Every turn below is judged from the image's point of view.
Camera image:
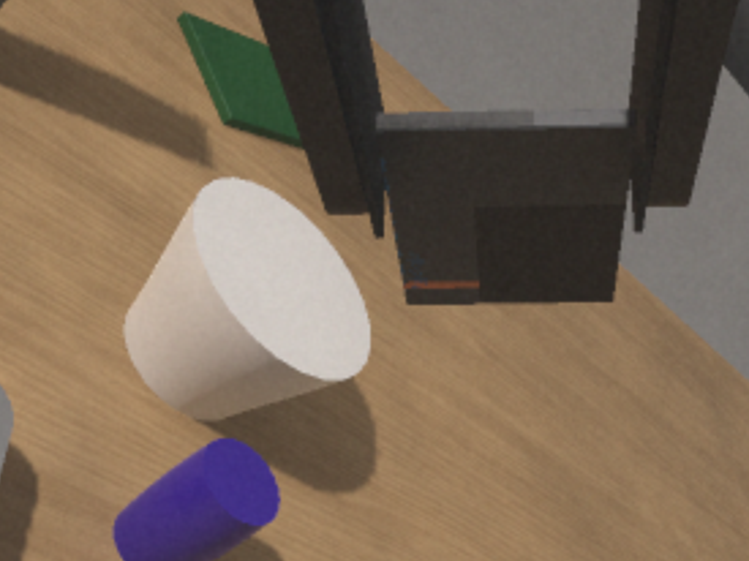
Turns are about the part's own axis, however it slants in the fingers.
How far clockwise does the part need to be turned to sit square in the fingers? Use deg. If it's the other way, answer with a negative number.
0
